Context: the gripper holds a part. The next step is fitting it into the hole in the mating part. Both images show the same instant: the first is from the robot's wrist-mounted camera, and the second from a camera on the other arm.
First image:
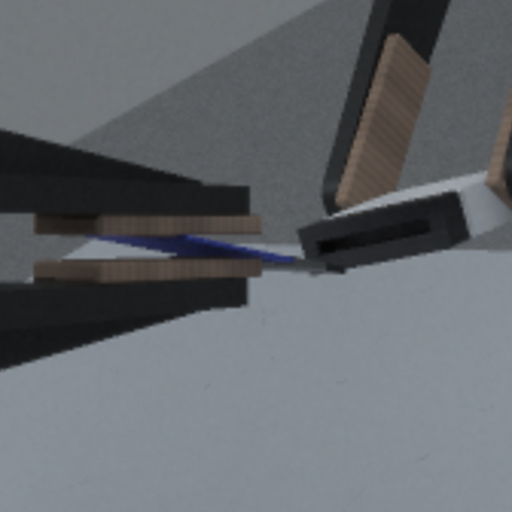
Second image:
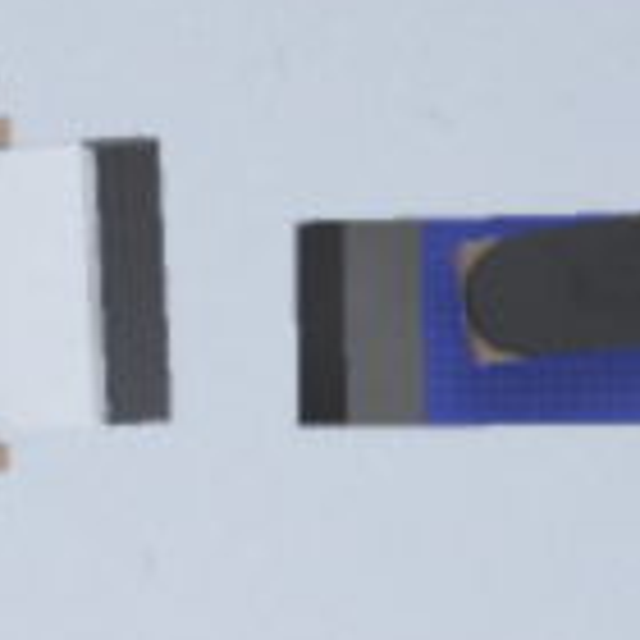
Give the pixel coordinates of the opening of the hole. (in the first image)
(371, 238)

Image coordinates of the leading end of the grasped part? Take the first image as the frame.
(293, 268)

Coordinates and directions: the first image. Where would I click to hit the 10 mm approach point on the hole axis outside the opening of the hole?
(328, 256)

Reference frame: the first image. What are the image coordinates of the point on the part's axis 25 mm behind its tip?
(153, 239)

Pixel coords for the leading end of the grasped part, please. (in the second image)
(296, 324)

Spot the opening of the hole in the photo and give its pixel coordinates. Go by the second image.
(156, 277)

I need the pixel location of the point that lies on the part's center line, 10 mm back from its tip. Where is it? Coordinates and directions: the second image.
(421, 322)

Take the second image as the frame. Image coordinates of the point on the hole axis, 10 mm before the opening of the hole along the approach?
(277, 268)

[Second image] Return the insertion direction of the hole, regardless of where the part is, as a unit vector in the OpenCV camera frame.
[-0.99, 0.07, -0.16]

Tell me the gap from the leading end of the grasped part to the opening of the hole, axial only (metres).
0.0116 m

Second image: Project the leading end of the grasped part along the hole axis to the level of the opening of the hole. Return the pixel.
(157, 334)

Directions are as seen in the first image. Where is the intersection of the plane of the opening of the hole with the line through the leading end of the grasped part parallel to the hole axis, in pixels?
(343, 247)

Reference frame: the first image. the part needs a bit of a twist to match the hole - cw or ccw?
ccw

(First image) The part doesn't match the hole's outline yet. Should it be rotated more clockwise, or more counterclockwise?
It should be rotated more counterclockwise.

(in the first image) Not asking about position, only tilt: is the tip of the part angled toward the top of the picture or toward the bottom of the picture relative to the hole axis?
Down

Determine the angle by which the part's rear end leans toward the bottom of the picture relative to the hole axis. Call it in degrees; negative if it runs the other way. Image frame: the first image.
-21.5

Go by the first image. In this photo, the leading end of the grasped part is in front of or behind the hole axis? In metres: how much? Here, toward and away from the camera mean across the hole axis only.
Behind, 0.0047 m

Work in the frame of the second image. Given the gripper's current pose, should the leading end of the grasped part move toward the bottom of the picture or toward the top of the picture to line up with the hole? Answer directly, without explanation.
Up
